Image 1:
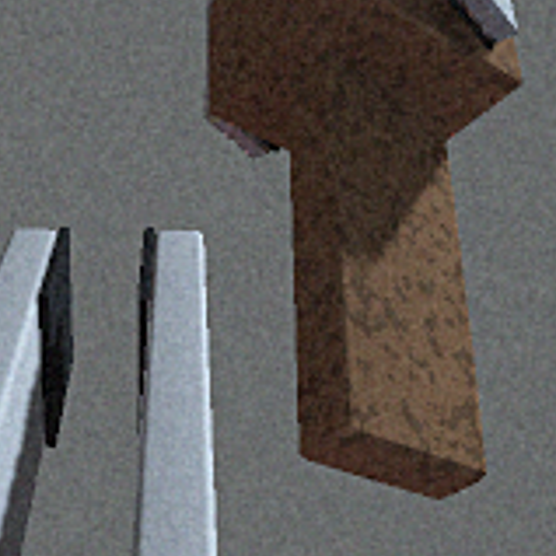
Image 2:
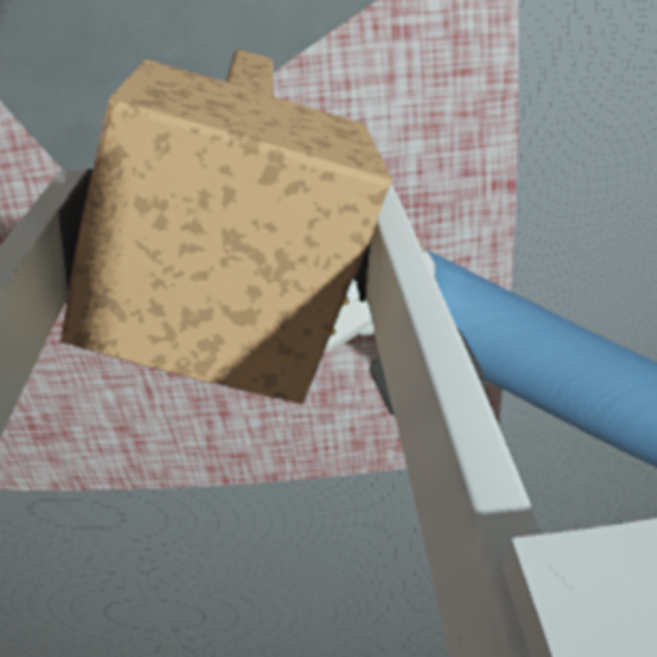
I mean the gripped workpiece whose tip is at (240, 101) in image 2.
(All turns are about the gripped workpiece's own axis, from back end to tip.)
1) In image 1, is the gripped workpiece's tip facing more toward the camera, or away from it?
Toward

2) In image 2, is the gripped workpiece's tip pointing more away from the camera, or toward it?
Away

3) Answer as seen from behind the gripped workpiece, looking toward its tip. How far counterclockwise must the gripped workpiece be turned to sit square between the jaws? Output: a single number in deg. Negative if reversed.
+16
